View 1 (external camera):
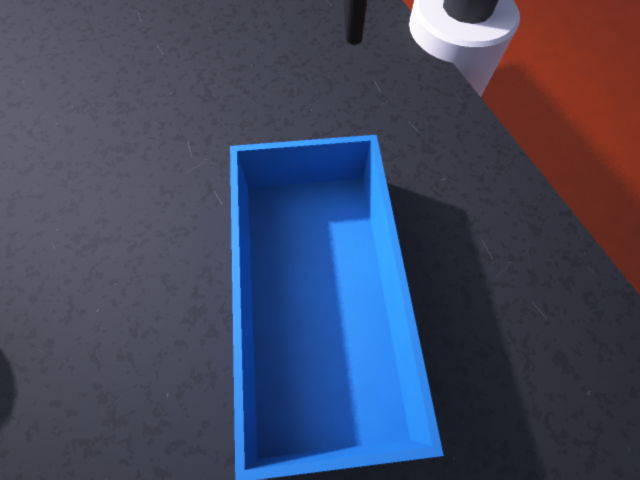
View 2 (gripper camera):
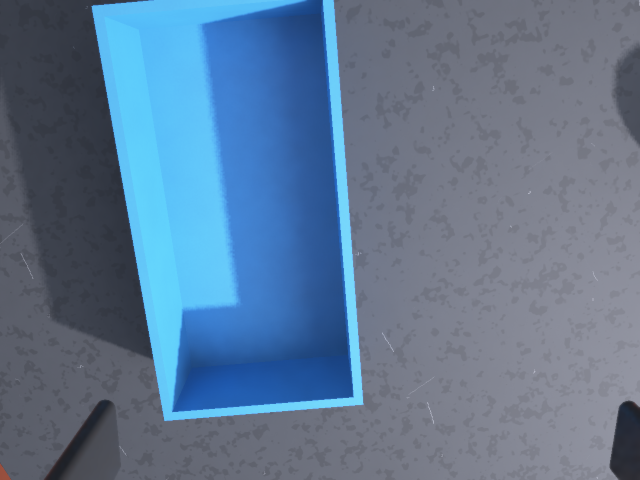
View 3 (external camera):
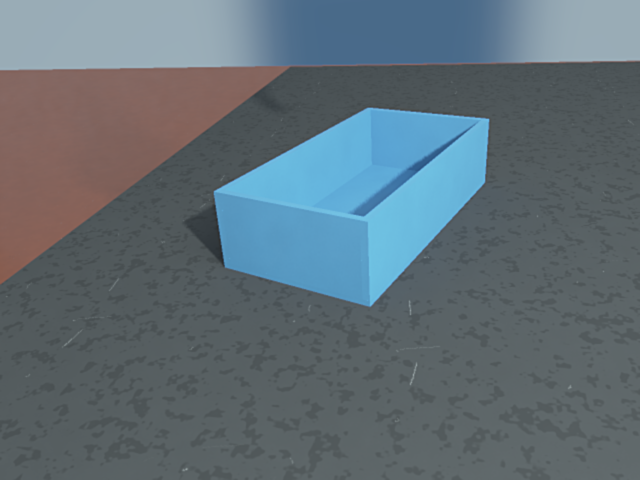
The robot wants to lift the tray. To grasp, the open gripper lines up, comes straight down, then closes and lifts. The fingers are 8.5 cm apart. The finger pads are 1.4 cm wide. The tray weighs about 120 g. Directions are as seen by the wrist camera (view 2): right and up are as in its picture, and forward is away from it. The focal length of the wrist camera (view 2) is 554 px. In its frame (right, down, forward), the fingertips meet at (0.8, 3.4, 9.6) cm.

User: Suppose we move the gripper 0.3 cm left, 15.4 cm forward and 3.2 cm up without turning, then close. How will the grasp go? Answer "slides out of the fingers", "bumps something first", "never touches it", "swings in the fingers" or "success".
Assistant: success

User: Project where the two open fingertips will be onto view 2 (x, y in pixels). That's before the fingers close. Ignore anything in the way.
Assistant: (237, 242) and (426, 243)

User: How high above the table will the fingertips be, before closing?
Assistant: 2.6 cm
